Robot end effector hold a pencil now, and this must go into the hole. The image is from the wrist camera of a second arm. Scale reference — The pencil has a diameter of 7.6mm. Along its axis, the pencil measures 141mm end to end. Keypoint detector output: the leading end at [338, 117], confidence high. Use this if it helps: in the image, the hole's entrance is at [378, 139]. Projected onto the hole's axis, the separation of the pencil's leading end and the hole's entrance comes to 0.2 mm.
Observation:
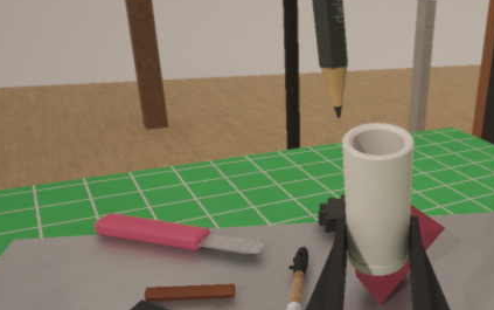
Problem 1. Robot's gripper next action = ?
Tilt the pencil's back end 3° right and 10° toward the camera, pivoting on its leading end. Shift the pencil 9.5 mm right and 10.6 mm toward the camera. Then push it straight in.
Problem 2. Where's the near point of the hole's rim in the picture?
[379, 153]
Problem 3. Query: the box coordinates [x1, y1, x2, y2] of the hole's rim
[351, 126, 404, 153]
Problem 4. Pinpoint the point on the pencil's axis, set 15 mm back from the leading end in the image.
[333, 57]
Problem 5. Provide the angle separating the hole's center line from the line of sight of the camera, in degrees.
60
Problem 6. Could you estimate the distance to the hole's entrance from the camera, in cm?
12.1 cm
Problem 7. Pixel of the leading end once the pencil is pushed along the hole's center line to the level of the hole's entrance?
[339, 118]
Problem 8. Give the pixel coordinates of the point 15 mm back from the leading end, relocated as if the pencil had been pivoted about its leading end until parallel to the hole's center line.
[335, 60]
